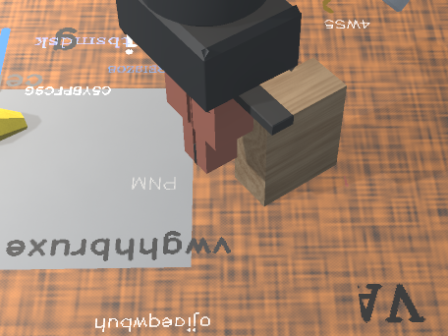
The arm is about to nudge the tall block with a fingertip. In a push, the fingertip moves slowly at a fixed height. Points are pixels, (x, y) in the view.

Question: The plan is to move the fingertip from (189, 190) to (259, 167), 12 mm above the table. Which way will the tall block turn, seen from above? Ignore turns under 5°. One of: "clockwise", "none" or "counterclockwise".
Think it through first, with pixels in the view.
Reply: In the view, it goes mostly right.
The center of mass is at (288, 133). Projected to the push's height, it's at (286, 157).
The push's line passes through the center of mass.
Pushing right, through the center of mass, slides it with almost no turn.
Answer: none
